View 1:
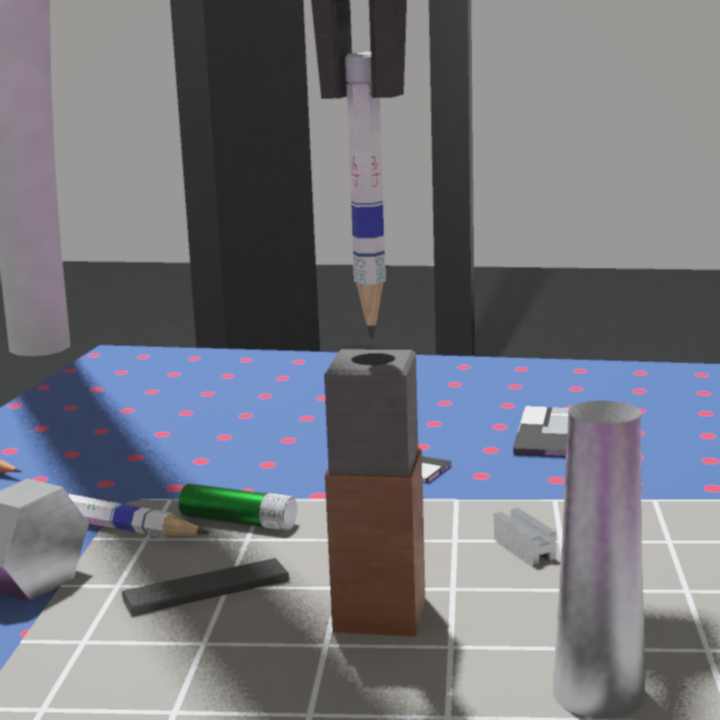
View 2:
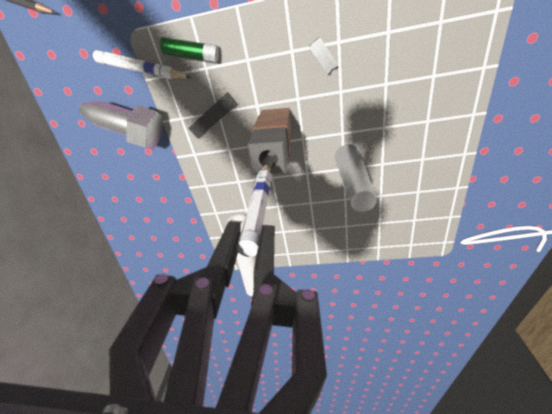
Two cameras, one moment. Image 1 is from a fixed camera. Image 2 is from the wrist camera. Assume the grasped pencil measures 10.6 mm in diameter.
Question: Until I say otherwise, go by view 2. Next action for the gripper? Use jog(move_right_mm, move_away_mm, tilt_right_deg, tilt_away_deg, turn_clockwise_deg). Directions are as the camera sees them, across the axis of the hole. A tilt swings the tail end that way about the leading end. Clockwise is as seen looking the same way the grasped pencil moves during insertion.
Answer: jog(-0.2, -0.9, 0, 0, 0)

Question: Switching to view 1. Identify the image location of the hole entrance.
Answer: (373, 359)

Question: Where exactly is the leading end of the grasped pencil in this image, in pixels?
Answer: (371, 338)

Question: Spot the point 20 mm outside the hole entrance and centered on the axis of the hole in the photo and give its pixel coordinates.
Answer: (371, 301)

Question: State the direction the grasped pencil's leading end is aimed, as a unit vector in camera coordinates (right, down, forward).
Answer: [0.04, 0.96, 0.28]

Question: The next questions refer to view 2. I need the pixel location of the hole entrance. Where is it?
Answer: (268, 159)

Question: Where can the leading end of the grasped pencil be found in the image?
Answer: (267, 164)

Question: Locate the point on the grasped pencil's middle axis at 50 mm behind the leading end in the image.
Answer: (258, 200)

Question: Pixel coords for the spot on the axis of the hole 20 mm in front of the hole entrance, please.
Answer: (265, 170)

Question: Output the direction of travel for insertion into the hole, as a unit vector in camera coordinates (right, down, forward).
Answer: [0.08, -0.56, 0.83]

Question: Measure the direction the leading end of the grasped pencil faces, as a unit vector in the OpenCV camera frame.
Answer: [0.08, -0.56, 0.83]

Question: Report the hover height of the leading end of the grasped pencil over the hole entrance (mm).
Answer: 7 mm

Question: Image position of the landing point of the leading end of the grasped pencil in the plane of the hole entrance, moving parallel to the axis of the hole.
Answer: (268, 160)

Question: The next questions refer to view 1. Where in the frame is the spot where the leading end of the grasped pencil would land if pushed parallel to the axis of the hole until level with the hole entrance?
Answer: (372, 359)
